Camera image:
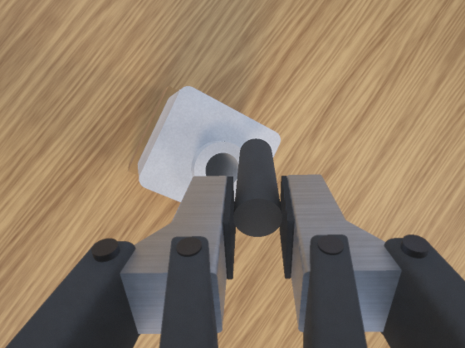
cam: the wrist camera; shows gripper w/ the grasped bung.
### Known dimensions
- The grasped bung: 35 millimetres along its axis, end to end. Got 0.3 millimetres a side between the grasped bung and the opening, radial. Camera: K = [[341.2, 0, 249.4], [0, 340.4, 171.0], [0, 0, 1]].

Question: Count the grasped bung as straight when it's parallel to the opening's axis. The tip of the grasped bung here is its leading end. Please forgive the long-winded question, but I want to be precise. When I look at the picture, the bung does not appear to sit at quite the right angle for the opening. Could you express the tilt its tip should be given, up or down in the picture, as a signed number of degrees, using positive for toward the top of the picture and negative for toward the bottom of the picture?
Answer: -28.3°
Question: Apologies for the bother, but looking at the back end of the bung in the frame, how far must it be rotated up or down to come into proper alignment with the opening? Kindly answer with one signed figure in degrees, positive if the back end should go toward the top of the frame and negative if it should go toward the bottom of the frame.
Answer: +28.3°
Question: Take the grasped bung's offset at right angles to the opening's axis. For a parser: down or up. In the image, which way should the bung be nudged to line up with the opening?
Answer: down
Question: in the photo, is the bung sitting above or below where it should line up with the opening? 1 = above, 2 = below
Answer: 1
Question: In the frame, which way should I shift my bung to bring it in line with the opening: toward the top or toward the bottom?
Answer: bottom
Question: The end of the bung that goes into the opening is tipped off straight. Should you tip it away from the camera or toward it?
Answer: toward
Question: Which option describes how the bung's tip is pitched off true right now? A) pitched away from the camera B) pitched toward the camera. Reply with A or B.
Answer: A
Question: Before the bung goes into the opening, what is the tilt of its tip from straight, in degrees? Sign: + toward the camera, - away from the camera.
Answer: -8.7°
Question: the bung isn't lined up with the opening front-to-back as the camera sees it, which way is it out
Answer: back, away from the camera
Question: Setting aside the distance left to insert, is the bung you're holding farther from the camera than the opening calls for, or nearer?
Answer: Farther
